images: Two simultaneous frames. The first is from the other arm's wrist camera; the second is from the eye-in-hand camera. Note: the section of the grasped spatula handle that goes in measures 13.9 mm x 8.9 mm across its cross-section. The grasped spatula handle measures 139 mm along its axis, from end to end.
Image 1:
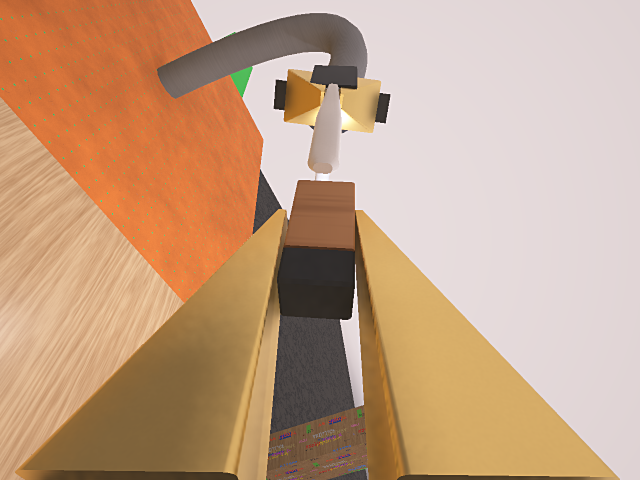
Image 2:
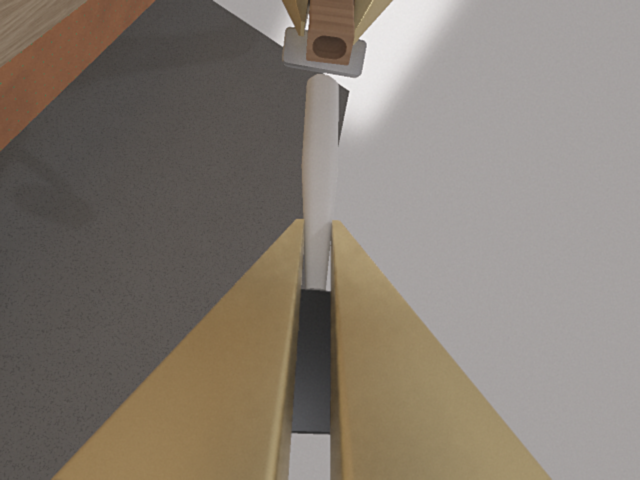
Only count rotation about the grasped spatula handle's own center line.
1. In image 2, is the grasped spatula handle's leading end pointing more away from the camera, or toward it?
Away
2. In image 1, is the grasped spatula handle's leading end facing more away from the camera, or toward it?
Toward
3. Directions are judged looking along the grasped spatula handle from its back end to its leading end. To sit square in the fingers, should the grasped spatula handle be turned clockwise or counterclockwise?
Counterclockwise
